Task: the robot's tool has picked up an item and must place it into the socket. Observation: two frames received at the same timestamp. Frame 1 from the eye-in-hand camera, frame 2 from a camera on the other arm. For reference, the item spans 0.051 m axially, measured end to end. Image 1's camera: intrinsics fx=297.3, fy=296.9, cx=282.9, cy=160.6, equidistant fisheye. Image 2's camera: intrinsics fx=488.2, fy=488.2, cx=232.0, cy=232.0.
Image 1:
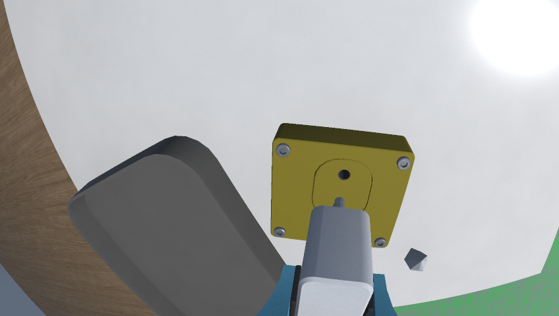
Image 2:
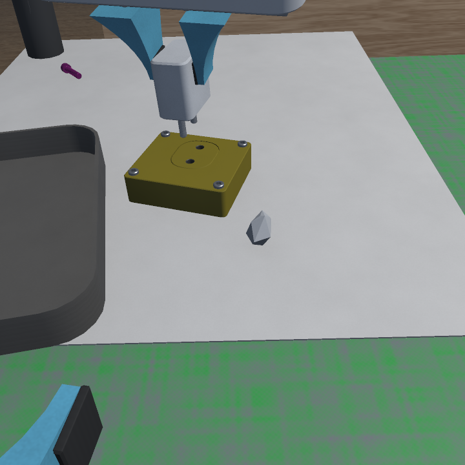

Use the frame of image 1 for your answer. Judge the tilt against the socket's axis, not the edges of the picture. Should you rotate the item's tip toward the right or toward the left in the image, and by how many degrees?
Toward the left, 2°

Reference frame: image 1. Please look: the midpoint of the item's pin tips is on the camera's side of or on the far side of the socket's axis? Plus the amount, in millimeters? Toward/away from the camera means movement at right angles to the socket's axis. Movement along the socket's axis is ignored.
1.1 mm to the far side

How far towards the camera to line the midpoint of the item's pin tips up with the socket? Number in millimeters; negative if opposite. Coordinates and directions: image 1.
1.1

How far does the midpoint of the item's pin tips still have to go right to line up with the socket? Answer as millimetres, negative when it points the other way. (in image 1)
2.4
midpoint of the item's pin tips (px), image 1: [336, 216]
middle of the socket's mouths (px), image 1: [341, 191]
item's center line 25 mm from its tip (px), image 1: [333, 258]
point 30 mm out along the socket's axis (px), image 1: [341, 231]
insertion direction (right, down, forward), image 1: [0.15, -0.48, 0.86]
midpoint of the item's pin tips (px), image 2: [188, 129]
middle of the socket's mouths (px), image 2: [195, 154]
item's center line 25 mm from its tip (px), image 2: [184, 93]
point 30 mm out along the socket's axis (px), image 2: [191, 113]
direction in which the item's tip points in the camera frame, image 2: [0.06, 0.76, 0.65]
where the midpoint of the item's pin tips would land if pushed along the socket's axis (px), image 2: [191, 154]
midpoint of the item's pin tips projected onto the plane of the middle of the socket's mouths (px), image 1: [336, 192]

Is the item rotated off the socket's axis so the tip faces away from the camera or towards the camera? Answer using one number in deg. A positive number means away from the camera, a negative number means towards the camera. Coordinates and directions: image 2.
1
